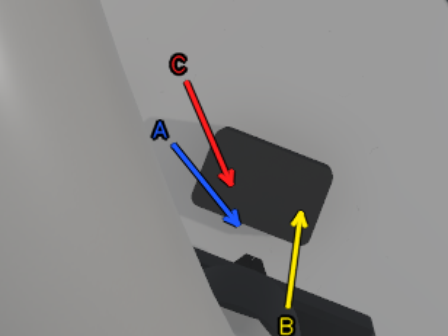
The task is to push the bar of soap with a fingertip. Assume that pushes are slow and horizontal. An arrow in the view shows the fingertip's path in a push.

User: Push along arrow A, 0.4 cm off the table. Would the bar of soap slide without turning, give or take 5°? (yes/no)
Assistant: no
